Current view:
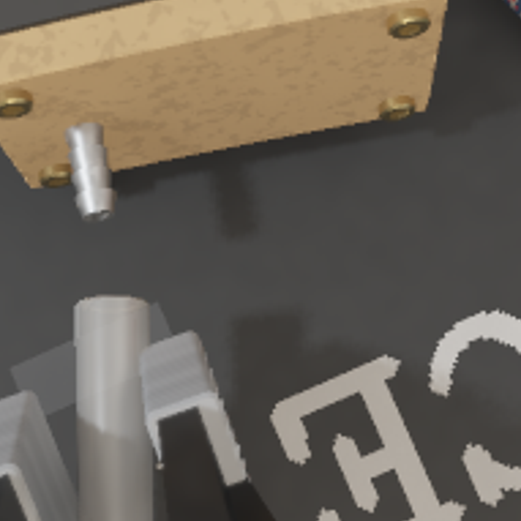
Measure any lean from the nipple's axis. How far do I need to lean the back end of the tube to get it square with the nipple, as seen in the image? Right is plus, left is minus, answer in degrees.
8°
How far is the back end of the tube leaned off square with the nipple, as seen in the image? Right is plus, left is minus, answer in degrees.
-8°
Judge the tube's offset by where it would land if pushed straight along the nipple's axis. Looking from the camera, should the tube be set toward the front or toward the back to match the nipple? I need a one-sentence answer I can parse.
It should be set toward the back.
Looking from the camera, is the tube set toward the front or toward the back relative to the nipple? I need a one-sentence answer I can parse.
It is set toward the front.
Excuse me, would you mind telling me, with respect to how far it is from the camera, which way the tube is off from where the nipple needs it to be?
Too near the camera
